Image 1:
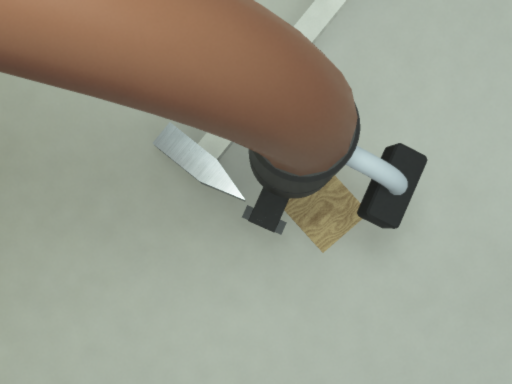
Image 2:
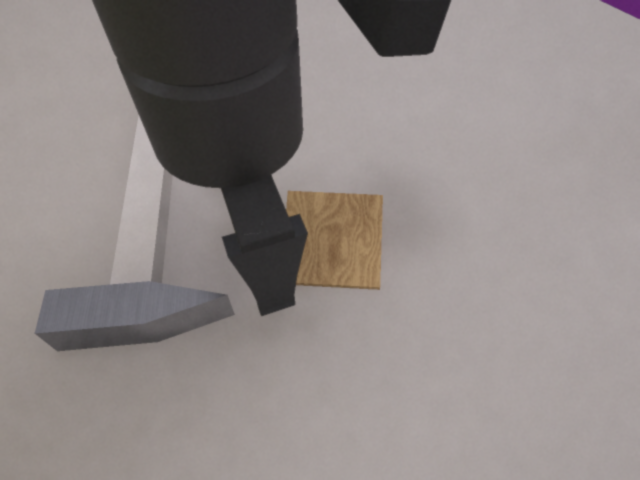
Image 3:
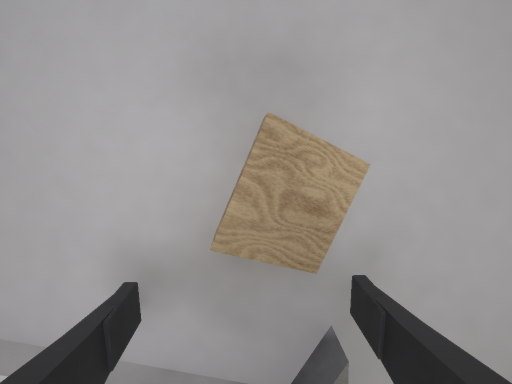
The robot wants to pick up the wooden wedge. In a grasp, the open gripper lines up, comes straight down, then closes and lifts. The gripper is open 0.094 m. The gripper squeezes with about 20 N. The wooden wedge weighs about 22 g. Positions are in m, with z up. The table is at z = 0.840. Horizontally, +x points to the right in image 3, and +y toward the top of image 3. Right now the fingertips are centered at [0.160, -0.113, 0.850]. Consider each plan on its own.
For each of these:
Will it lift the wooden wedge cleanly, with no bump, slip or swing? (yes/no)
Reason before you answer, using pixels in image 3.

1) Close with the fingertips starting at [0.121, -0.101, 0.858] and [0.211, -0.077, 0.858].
Open fingertips: [149, 283] and [372, 221]
Their height above the table: 0.018 m
Way in: clear.
The fingers overlap it by 0.004 m from their tips.
They meet a corner or a slope.
That's too steep for friction to hold.
Answer: no

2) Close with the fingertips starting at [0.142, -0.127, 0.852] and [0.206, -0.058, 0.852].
Open fingertips: [205, 328] and [357, 175]
Their height above the table: 0.012 m
Way in: clear.
The fingers overlap it by 0.003 m from their tips.
They meet a corner or a slope.
That's too steep for friction to hold.
Answer: no
